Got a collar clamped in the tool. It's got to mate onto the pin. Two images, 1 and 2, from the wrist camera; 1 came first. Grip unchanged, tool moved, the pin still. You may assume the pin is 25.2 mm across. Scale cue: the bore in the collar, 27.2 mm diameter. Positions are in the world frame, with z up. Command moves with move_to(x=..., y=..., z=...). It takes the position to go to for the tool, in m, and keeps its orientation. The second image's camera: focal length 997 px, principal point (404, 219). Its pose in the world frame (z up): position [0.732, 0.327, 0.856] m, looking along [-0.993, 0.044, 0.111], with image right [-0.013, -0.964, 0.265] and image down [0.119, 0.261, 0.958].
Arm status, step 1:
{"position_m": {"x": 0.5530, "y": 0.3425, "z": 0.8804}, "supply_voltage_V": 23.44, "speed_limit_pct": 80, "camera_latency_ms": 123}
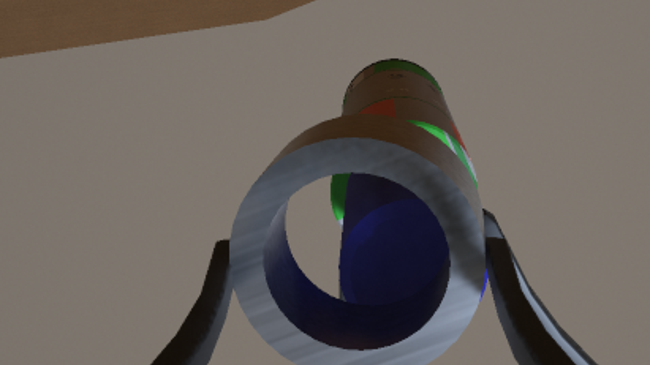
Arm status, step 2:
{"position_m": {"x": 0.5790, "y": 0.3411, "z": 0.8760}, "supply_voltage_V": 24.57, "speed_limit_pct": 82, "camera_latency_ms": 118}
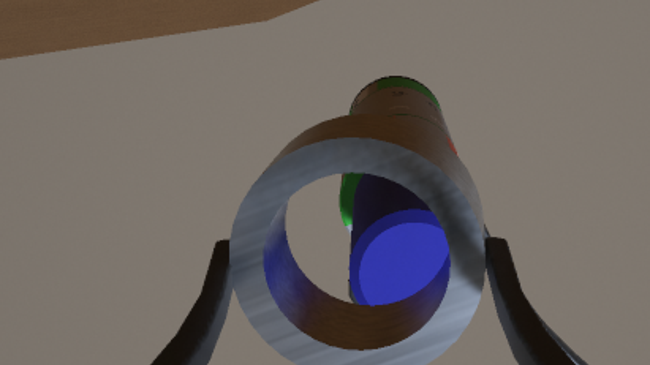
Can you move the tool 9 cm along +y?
move_to(x=0.5790, y=0.4311, z=0.8760)
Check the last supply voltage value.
24.57 V
